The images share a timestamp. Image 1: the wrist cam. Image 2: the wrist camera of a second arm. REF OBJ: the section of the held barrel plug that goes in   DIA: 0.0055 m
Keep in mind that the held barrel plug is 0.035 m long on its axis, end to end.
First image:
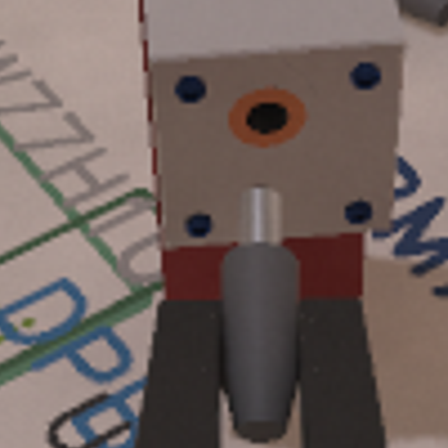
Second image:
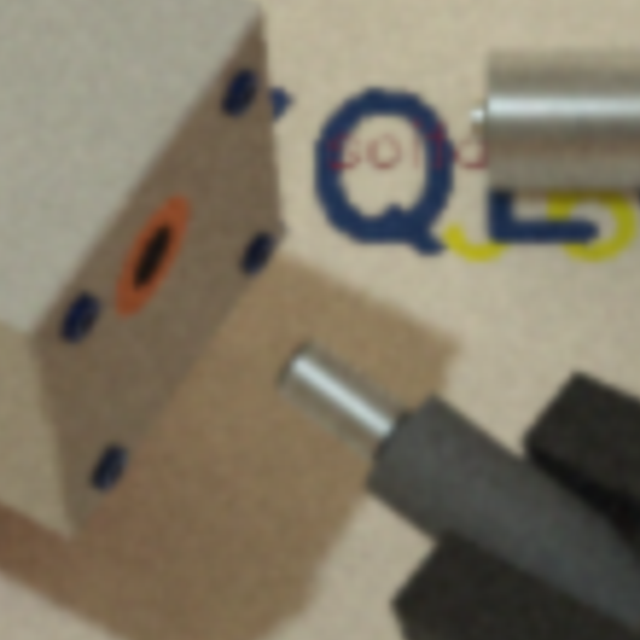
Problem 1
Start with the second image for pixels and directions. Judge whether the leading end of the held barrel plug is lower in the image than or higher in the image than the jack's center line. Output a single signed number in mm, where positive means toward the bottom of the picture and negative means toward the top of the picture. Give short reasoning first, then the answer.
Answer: Leading end at [291, 361], jack at [152, 256]
Gap along the axis ≈ 15.1 mm
Pushed straight in, it lands at [134, 279]
Its miss has a component of 28.5 px toward the bottom of the picture
Scale that way ≈ 12.11 px/mm
Offset = 28.5 / 12.11 = 2.4 mm
So: +2.4
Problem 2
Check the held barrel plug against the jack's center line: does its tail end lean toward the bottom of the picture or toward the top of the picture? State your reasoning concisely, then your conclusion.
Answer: Leading end at [291, 361]
30 mm back along its center line: [588, 582]
If it were straight, that would be at [614, 529]
The difference has a component of 59.2 px toward the bottom of the picture
At about 12.59 px/mm, that's 59.2 / 12.59 = 4.7 mm
Its tail end leans asin(4.7 / 30) = 9° that way, so its leading end points toward the top of the picture
So: down
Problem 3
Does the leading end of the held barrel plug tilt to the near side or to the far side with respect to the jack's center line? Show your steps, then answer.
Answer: If it were straight, the held barrel plug would be seen about 74° from end-on
It's seen about 81° from end-on
Its tail end leans 81 - 74 = 7° to the far side, so its leading end points to the near side
So: near side
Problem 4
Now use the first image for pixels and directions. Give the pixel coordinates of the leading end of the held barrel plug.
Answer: [259, 194]
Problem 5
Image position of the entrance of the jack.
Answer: [267, 117]
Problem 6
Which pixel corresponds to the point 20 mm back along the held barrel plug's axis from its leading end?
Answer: [260, 322]
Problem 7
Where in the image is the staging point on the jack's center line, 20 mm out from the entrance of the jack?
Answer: [283, 219]
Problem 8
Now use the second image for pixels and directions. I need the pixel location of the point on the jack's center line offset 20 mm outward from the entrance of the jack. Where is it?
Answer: [359, 363]
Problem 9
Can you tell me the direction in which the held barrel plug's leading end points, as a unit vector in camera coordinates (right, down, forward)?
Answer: [-0.80, -0.58, 0.17]
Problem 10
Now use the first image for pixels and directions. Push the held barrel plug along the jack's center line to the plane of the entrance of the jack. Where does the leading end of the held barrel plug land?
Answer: [249, 118]
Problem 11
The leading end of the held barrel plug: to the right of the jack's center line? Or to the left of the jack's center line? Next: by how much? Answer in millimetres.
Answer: 2.6 mm left
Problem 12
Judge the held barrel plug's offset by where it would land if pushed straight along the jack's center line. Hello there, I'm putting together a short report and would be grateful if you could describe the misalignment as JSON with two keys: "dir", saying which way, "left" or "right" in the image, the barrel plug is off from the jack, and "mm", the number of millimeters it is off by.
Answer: {"dir": "left", "mm": 2.6}
